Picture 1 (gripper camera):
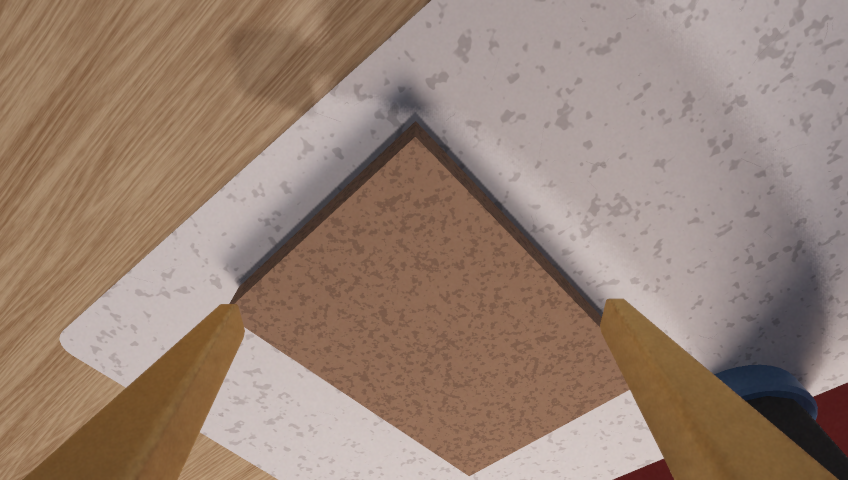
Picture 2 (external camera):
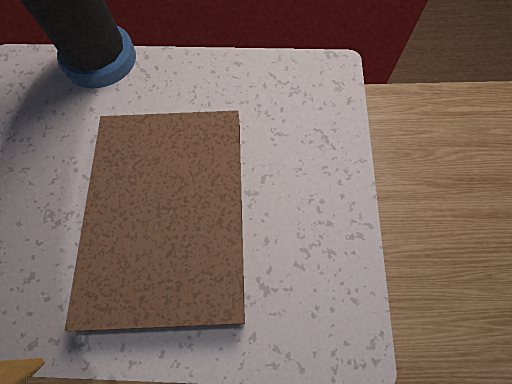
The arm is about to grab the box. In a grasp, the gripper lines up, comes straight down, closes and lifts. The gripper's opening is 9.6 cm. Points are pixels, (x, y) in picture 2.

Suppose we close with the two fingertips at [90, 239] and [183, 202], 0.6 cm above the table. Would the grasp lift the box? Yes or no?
No
